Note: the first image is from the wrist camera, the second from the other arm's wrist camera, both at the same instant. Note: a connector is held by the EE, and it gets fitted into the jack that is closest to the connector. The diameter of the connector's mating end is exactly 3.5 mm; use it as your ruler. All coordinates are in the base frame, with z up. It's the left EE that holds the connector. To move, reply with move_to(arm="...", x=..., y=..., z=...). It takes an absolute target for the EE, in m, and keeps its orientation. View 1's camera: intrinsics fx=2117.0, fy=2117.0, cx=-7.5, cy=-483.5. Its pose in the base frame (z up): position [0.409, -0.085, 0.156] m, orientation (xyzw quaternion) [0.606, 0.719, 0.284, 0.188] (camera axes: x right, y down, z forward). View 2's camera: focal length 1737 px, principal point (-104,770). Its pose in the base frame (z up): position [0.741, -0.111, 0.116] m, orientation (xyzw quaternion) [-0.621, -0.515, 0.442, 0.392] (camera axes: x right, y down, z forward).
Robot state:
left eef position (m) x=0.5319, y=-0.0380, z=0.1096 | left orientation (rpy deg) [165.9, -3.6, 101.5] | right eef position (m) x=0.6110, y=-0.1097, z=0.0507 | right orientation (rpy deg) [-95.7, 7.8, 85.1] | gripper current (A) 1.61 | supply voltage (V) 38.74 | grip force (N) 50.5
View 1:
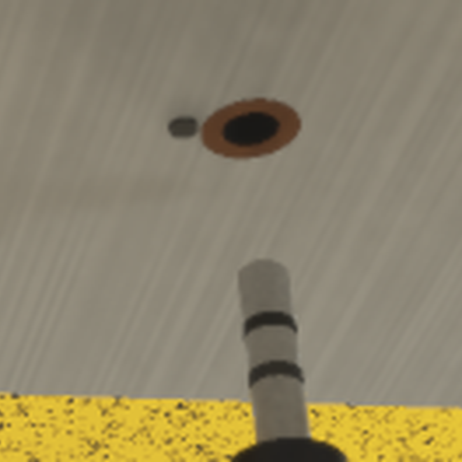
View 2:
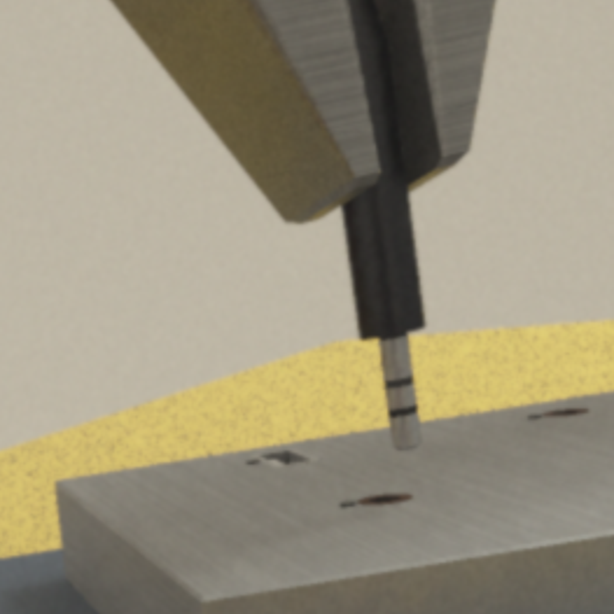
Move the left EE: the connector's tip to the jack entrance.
move_to(arm="left", x=0.5261, y=-0.0393, z=0.1026)
